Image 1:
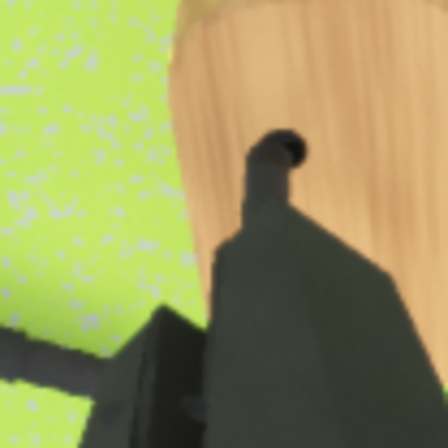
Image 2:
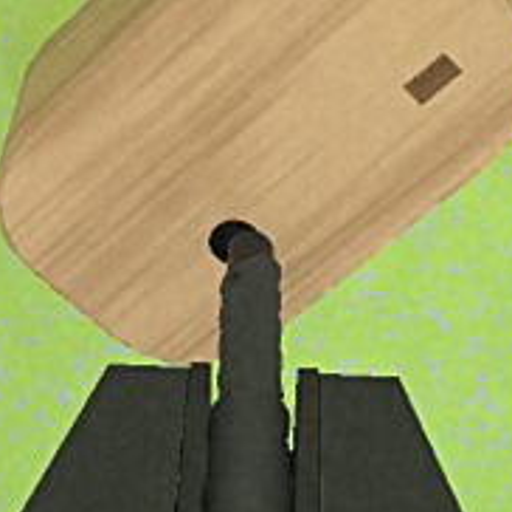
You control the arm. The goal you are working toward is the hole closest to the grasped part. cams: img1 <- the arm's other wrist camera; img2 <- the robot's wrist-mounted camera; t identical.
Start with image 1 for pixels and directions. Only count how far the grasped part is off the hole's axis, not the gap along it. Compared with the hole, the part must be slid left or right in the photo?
Right

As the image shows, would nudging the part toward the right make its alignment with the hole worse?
No

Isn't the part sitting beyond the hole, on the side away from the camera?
Yes

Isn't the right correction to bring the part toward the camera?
Yes

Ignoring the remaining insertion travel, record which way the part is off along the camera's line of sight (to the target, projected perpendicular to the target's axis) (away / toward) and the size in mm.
Away, 0.9 mm
